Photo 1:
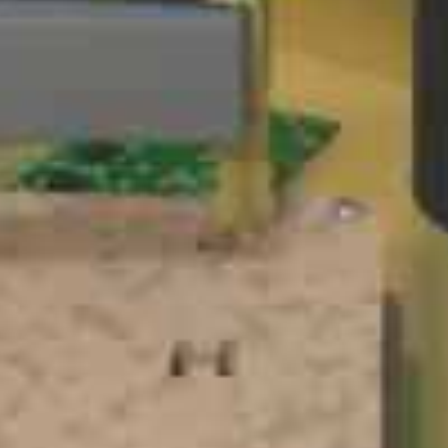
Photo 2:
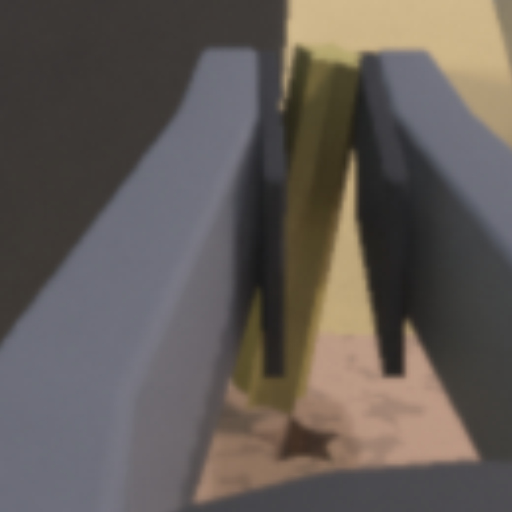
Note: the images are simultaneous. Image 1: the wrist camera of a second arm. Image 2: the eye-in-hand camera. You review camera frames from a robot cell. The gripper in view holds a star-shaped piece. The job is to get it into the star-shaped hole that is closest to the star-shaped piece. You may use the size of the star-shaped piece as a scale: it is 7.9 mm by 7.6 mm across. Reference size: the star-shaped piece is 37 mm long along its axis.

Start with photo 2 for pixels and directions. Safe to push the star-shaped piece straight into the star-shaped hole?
No. Tilt the star-shaped piece's upper end 6 degrees to the left, pivoting on its tip. Turn it 7 degrees anticlockwise, as seen from its upper end. Shift the star-shaped piece 3.4 mm to the right and 3.2 mm nearer to the camera. Then push it straight in.
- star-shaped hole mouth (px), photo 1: x=220, y=241
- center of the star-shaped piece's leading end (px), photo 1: x=245, y=215
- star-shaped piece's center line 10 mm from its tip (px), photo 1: x=242, y=160
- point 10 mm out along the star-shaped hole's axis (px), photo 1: x=217, y=182
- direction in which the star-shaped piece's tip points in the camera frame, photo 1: [-0.01, 0.75, 0.66]
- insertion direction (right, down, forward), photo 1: [-0.02, 0.81, 0.58]
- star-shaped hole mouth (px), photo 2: x=298, y=441
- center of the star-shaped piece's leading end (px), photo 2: x=268, y=396
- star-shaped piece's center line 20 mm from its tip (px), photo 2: x=303, y=216
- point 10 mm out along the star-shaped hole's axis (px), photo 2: x=305, y=349
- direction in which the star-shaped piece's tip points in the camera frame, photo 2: [-0.17, 0.97, 0.15]
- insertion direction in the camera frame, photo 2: [-0.07, 0.99, 0.15]
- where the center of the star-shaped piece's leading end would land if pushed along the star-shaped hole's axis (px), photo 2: x=266, y=422
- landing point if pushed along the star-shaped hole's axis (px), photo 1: x=246, y=232

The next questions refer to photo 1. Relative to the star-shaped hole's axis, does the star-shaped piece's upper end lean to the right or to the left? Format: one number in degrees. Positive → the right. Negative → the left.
-1
